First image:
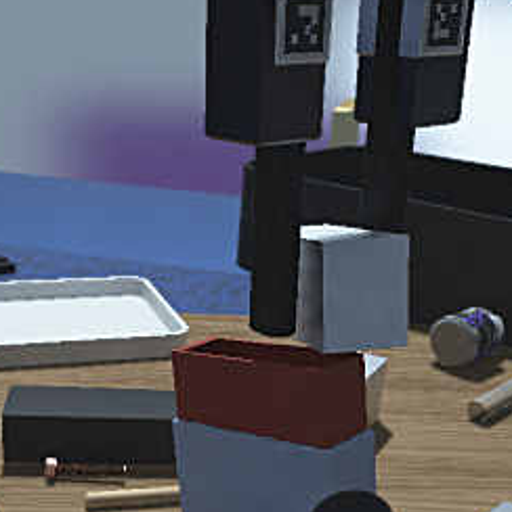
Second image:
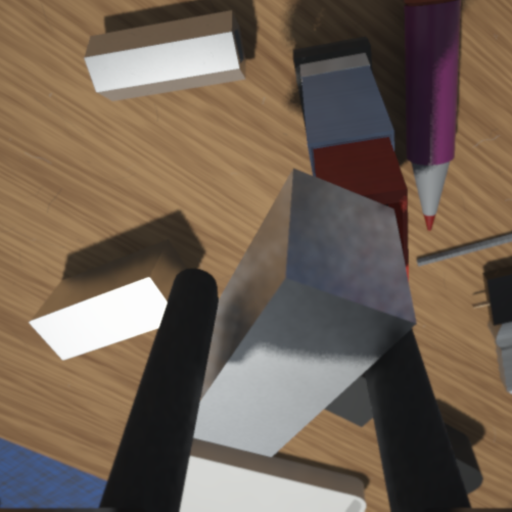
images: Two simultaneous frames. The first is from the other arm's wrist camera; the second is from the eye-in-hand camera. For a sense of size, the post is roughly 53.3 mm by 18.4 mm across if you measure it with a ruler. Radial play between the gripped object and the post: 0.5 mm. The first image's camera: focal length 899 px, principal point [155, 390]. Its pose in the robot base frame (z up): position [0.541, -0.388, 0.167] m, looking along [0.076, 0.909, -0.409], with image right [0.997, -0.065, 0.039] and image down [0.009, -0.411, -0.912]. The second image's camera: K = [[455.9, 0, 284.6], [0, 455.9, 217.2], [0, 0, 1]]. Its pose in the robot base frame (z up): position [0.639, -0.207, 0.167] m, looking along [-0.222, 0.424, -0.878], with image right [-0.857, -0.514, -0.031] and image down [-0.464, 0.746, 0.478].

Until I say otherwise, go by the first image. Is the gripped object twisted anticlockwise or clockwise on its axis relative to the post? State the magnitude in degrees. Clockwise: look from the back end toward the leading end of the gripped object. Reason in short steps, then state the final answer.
Across its leading end, its midline runs from [288, 336] to [364, 329]
Matched to the post, that would run from [302, 339] to [349, 326]
So it's rolled about 35° clockwise
Answer: 35 degrees clockwise

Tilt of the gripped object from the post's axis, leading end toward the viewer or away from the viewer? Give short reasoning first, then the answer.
If it were straight, the gripped object would be seen about 77° from end-on
It's seen about 80° from end-on
Its back end leans 80 - 77 = 3° away from the viewer, so its leading end points toward the viewer
Answer: toward

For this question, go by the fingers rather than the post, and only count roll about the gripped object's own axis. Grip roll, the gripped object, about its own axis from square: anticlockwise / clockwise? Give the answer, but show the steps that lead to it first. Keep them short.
Across its leading end, its midline runs from [288, 336] to [364, 329]
Square in the fingers, that would run from [297, 338] to [354, 327]
So it's rolled about 24° clockwise
Answer: clockwise

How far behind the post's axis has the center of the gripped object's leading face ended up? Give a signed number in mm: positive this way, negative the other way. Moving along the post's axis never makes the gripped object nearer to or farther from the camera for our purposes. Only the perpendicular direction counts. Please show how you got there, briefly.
The first image: leading end at [326, 332], post at [262, 352]
The second image: leading end at [285, 275], post at [370, 281]
Let g be the gap along the axis, d the offset away from the first image's camera, and s the offset to the right in the first image
s ≈ 18.0 mm
In the first image it looks 4.0 mm out along the axis: 0.97 g + 0.24 d - 0.01 s = 4.0
In the second image it looks -19.2 mm across the axis (right is positive): -0.83 d - 0.56 s = -19.2
Solving: g = 1.6 mm, d = 11.0 mm
Answer: 11.0

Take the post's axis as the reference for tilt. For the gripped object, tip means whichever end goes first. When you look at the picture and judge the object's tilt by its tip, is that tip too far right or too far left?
The tip is too far left.
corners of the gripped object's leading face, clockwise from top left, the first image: [260, 321], [328, 315], [407, 347], [324, 354]
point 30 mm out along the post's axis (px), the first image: [254, 243]
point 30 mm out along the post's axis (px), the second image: [393, 397]
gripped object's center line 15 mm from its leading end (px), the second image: [281, 328]
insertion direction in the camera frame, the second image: [-0.01, -0.64, 0.77]
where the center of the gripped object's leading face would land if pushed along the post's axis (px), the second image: [285, 270]
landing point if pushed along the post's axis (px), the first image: [326, 338]
